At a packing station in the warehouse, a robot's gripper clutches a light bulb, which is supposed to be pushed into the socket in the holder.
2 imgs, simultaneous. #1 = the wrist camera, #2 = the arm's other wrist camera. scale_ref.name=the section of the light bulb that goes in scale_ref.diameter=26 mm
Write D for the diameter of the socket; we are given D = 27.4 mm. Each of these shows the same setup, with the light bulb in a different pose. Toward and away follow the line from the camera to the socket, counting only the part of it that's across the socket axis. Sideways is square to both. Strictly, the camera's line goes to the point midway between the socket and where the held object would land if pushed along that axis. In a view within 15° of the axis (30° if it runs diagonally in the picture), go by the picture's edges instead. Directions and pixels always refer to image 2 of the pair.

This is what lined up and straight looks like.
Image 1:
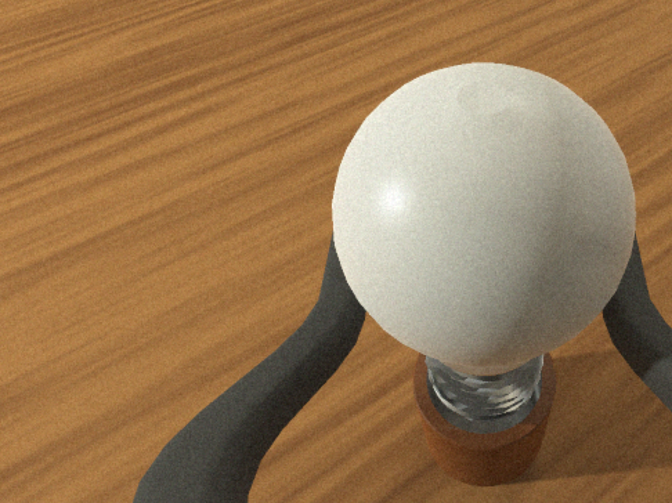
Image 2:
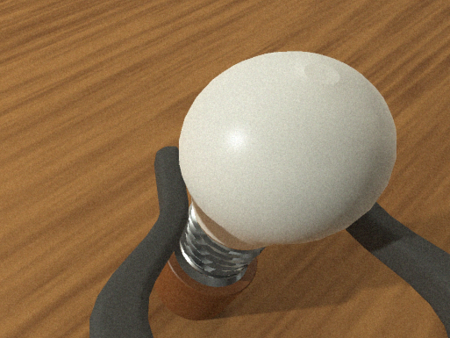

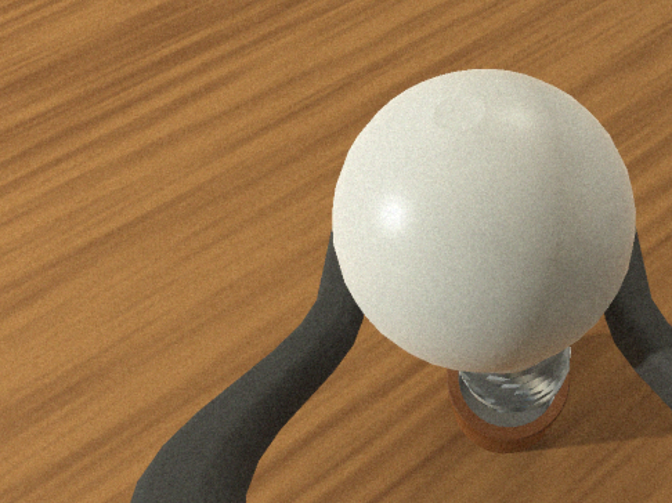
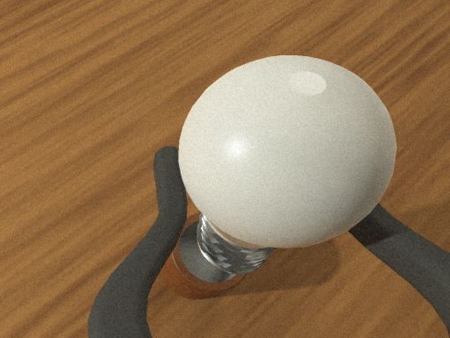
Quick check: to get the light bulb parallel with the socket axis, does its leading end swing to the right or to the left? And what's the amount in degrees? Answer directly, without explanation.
8° left
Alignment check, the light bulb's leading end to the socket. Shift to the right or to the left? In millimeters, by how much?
0.5 mm left
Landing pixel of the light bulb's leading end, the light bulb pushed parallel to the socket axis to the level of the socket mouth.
[212, 254]

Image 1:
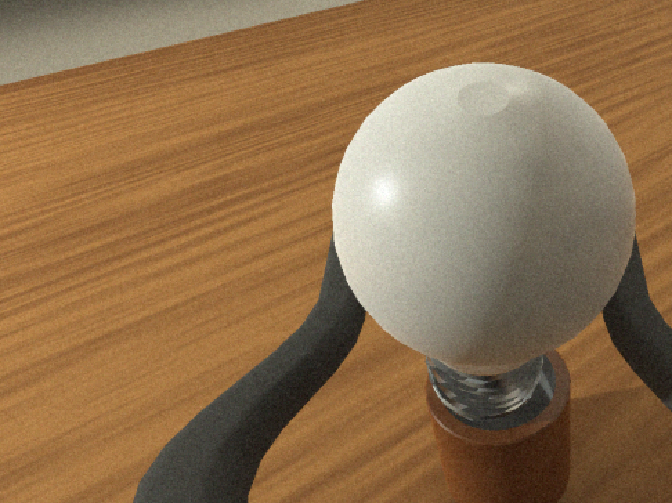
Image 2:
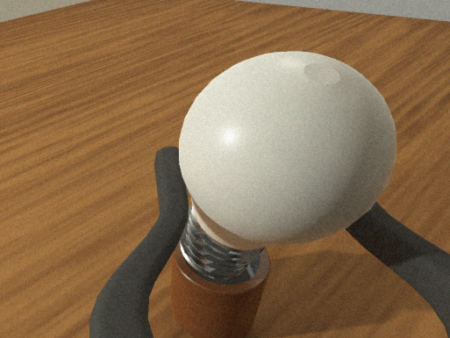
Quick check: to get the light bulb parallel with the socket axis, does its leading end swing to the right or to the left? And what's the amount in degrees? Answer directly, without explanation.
11° right
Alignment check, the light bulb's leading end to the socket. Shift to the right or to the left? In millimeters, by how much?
2.6 mm right
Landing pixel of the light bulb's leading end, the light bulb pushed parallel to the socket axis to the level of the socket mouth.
[212, 252]

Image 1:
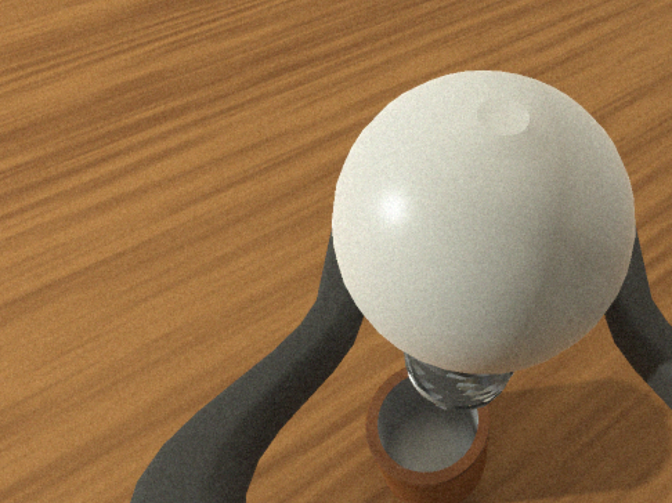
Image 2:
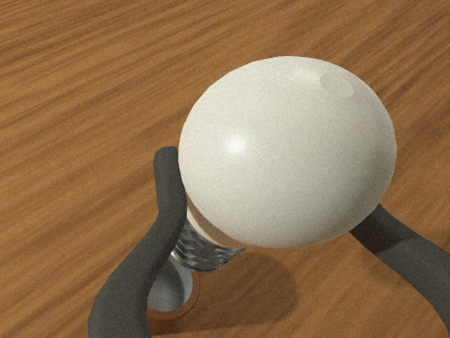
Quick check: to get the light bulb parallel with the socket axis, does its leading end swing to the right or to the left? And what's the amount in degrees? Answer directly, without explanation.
5° right
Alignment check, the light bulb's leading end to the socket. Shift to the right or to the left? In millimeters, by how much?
4.3 mm left
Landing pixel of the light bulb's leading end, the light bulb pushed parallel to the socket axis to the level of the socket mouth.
[179, 266]

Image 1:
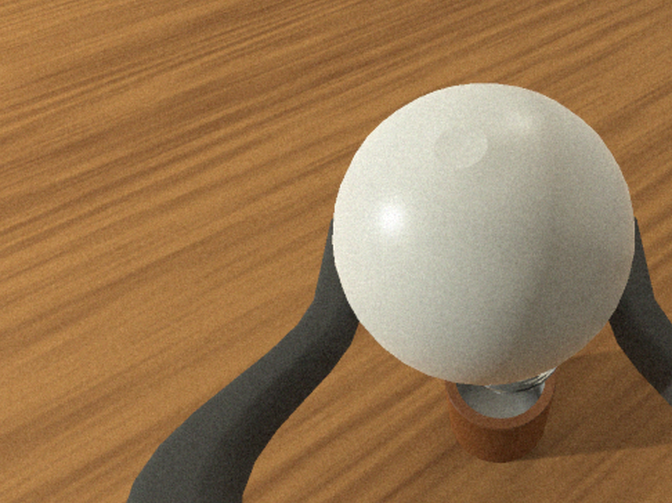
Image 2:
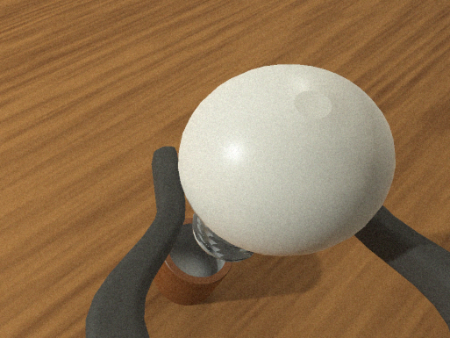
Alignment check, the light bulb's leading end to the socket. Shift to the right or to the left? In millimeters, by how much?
5.9 mm left
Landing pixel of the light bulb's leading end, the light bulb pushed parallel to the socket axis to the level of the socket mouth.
[202, 264]

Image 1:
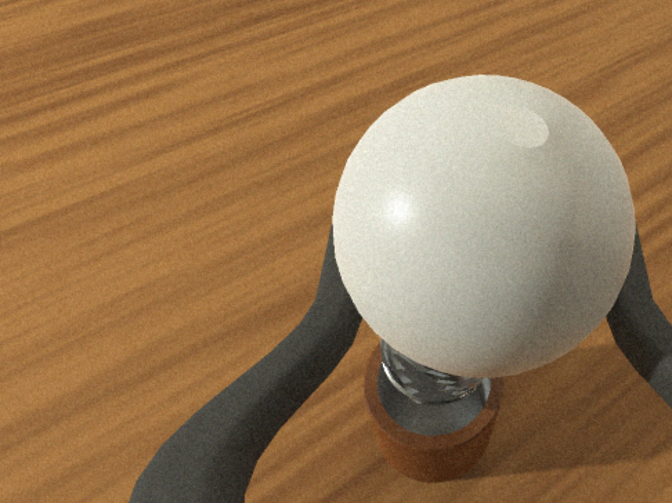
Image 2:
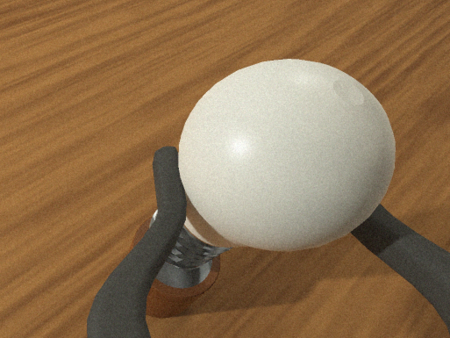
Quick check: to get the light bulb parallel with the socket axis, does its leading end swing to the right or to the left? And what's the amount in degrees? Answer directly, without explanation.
8° right
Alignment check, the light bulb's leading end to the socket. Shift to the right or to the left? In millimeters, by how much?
0.1 mm right
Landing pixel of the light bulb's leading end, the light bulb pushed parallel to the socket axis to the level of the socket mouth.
[175, 243]
